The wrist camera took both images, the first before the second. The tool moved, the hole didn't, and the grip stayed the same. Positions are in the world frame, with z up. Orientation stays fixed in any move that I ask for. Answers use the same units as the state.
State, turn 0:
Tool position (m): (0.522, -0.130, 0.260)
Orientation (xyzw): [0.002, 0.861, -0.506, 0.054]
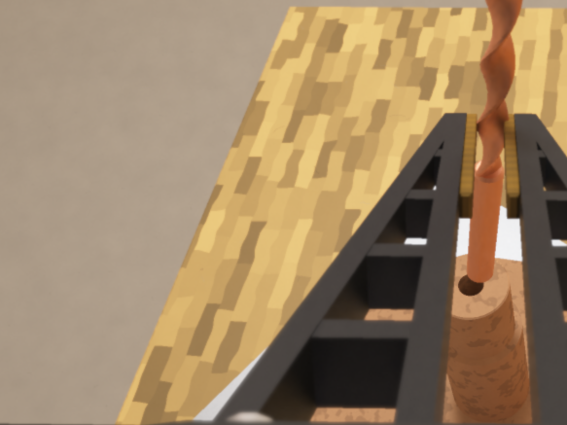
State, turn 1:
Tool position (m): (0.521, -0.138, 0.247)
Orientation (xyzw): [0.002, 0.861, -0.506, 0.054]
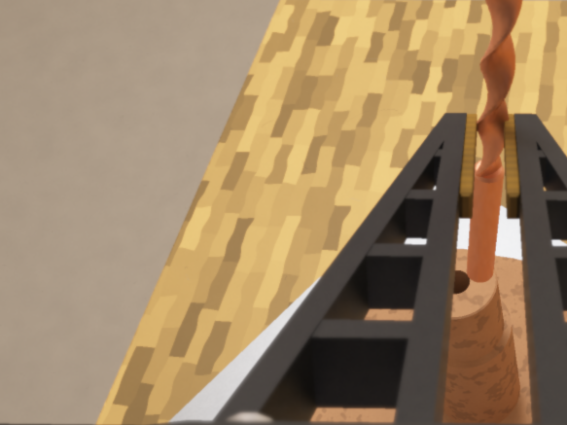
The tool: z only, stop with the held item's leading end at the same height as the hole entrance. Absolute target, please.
(0.521, -0.138, 0.233)

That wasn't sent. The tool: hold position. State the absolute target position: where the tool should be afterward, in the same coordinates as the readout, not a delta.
(0.521, -0.138, 0.247)
